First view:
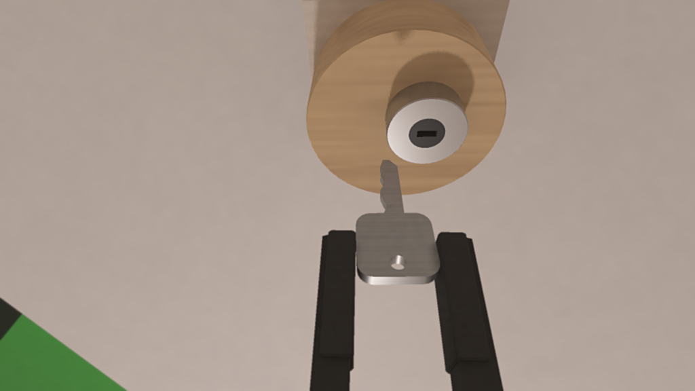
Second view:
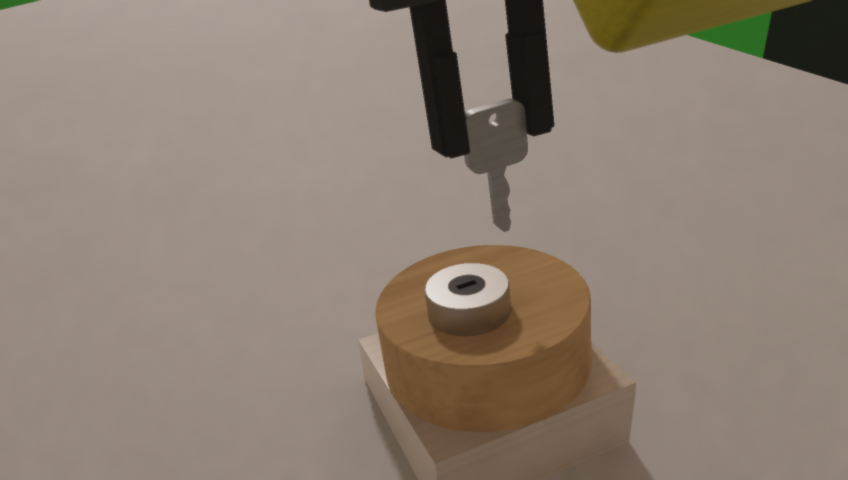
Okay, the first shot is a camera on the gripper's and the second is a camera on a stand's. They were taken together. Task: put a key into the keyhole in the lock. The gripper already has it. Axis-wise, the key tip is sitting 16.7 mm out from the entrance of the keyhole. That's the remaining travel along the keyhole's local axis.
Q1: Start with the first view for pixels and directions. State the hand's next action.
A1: Tilt the key's rear end 2 deg left, pivoting on its tip. Shift the key 15 mm right and 4 mm to the far side. Then guide it straight in.
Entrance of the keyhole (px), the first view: (426, 133)
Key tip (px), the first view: (385, 162)
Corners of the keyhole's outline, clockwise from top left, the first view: (417, 130), (437, 130), (436, 136), (416, 136)
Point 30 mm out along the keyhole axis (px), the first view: (438, 194)
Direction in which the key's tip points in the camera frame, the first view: [0.00, -0.71, 0.70]
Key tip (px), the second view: (505, 229)
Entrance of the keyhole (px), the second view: (466, 284)
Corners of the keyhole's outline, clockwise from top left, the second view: (455, 286), (474, 279), (477, 283), (459, 289)
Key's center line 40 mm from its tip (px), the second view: (492, 115)
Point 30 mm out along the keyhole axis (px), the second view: (458, 204)
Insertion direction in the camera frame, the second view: [0.11, 0.87, 0.48]
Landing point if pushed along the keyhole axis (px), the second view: (508, 273)
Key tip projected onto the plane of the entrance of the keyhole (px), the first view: (383, 131)

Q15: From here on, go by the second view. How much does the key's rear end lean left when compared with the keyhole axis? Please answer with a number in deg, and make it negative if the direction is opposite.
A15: 2

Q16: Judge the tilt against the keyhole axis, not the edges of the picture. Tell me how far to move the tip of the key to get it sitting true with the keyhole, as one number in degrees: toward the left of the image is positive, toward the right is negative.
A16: 2°
